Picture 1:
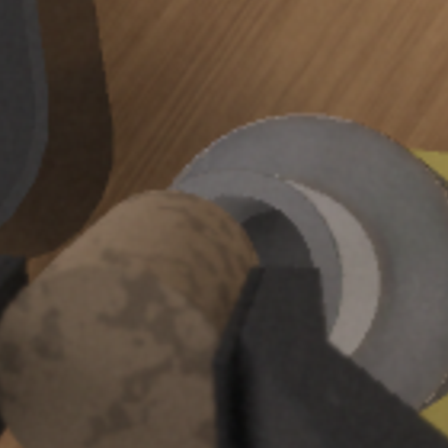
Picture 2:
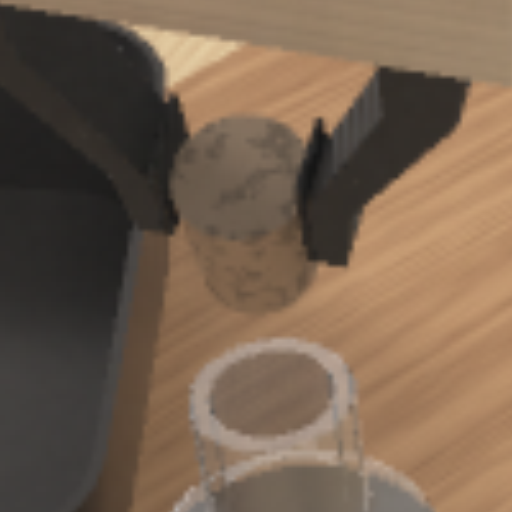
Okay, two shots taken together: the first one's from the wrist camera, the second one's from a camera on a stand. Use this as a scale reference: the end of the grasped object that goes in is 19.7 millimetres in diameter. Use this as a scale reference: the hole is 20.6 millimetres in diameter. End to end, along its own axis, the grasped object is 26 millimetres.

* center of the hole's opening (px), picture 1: (231, 280)
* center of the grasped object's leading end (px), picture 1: (172, 276)
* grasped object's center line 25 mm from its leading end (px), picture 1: (114, 379)
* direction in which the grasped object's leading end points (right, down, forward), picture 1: [-0.04, -0.17, 0.98]
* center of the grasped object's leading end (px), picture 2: (260, 262)
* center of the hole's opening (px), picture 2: (271, 393)
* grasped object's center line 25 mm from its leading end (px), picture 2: (242, 181)
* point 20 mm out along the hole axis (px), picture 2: (256, 300)
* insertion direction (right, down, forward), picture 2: [0.18, 0.68, 0.71]
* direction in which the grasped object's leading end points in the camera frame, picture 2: [0.18, 0.37, 0.91]
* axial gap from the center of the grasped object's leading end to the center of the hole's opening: 27.9 mm
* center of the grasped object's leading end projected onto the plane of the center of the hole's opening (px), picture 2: (280, 394)
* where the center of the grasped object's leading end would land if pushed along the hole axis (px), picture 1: (244, 280)

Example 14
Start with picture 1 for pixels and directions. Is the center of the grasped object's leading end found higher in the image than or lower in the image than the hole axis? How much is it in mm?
higher, 0.1 mm

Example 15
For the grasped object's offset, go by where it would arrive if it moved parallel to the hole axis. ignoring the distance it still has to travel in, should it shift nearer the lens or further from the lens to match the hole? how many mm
further from the lens, 1.6 mm

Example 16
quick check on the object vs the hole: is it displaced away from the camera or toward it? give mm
toward the camera, 1.6 mm

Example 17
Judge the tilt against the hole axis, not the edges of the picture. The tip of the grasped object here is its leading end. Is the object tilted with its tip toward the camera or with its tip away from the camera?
It's tilted 7.0° with its tip away from the camera.
